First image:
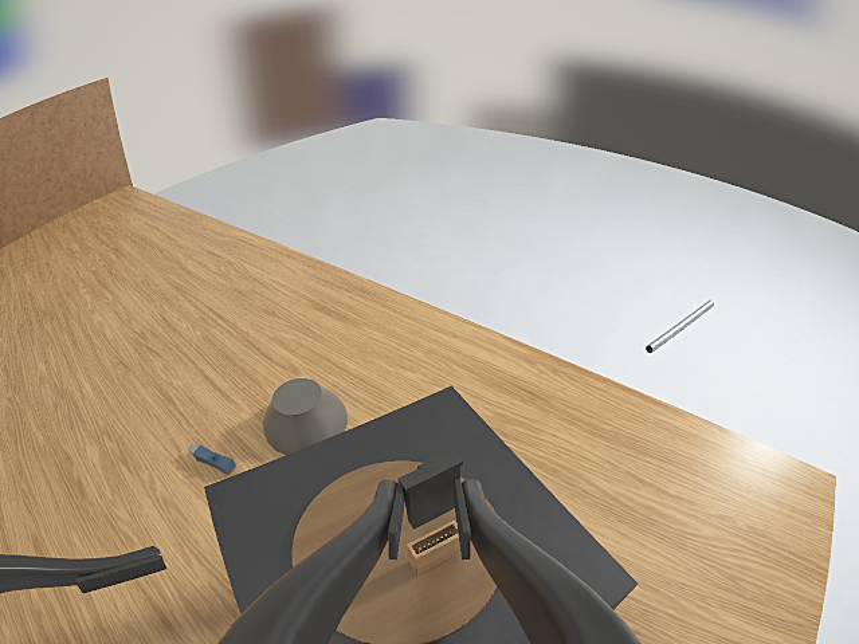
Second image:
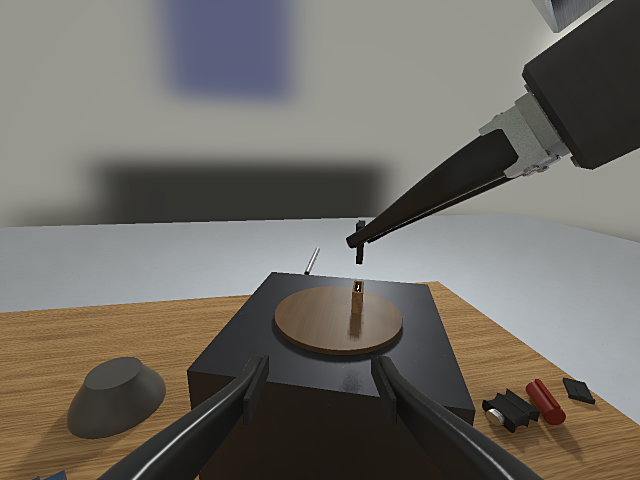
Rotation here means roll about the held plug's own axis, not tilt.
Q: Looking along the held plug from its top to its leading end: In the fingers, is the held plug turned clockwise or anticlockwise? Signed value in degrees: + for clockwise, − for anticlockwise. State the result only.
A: -30
